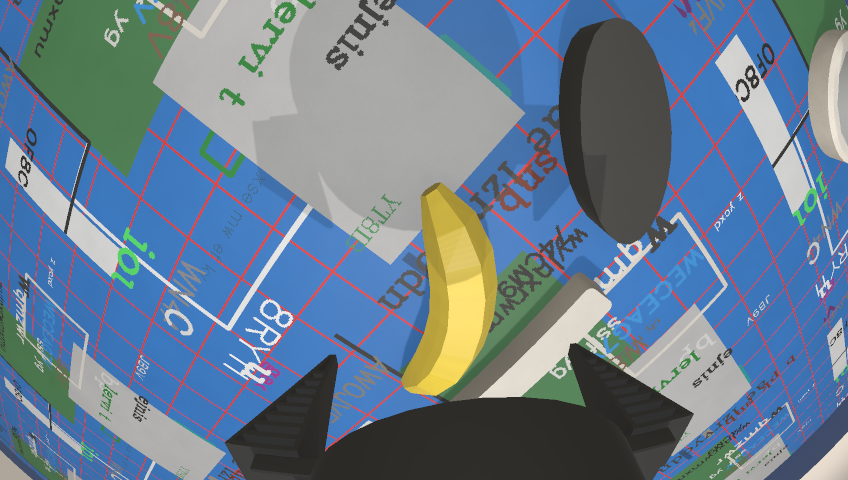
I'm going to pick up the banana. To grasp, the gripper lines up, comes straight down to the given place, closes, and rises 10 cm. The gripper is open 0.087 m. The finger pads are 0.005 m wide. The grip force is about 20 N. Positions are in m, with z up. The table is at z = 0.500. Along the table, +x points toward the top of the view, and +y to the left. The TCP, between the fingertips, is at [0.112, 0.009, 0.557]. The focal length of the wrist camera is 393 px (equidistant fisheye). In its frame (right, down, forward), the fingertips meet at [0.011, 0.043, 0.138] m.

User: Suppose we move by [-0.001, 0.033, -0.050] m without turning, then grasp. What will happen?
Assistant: A finger hits the banana on the way in.

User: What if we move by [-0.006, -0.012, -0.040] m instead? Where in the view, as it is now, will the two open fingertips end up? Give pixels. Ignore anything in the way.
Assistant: [379, 313] and [563, 304]

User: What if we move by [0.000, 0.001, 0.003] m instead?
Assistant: [332, 364] and [567, 353]

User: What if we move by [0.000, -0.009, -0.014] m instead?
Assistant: [366, 338] and [579, 327]

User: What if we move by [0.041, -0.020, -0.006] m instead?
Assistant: [386, 251] and [632, 242]
